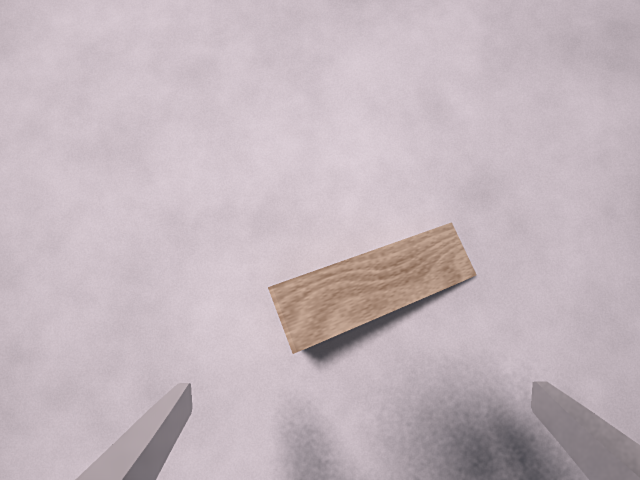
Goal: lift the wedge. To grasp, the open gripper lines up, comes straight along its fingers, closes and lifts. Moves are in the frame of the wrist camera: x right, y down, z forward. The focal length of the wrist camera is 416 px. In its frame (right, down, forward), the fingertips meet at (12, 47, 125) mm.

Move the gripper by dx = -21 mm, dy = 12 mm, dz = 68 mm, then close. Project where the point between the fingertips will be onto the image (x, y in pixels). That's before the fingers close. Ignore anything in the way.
(301, 365)

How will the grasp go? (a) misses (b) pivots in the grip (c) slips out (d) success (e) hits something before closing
a

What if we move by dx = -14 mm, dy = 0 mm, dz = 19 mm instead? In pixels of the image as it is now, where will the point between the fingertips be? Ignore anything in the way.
(315, 374)

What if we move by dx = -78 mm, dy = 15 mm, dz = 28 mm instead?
(141, 408)
